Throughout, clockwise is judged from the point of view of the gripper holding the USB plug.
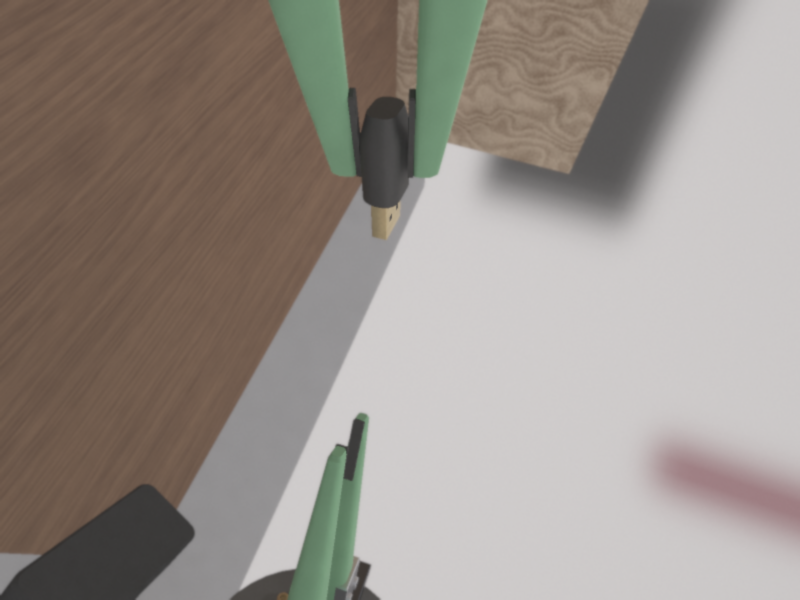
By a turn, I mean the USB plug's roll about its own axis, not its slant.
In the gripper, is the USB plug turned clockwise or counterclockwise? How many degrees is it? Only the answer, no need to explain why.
17° clockwise
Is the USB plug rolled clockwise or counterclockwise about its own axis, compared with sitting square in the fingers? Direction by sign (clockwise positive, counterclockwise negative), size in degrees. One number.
17
